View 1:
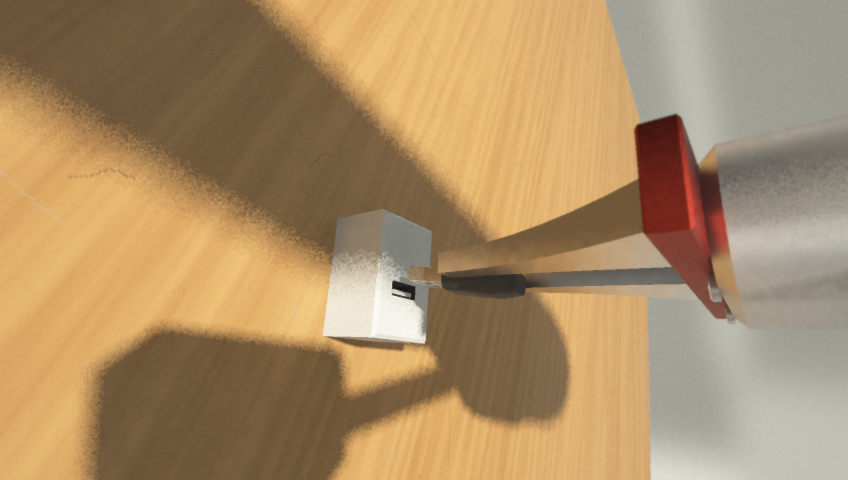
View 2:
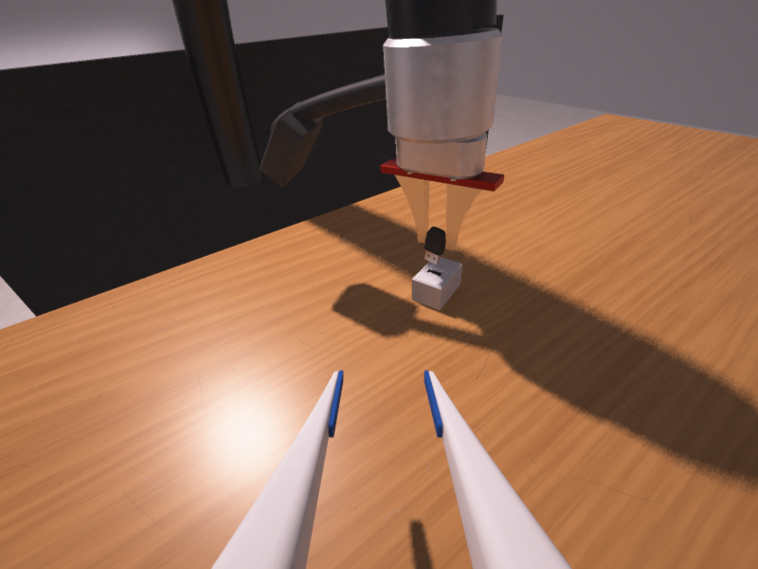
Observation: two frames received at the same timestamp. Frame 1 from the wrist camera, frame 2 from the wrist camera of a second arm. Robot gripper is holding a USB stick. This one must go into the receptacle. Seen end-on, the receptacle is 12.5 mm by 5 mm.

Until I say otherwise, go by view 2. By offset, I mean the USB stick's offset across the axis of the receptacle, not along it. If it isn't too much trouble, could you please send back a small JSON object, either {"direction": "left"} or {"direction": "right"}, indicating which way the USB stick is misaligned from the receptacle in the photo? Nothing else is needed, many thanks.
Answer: {"direction": "left"}

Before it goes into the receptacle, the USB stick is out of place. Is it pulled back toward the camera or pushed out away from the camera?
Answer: Pushed out

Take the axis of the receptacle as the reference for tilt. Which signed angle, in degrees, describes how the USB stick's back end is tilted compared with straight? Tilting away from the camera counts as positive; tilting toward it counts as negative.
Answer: -9°

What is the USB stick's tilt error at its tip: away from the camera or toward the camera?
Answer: The tip is off by 9° away from the camera.

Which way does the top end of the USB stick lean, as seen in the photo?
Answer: Right
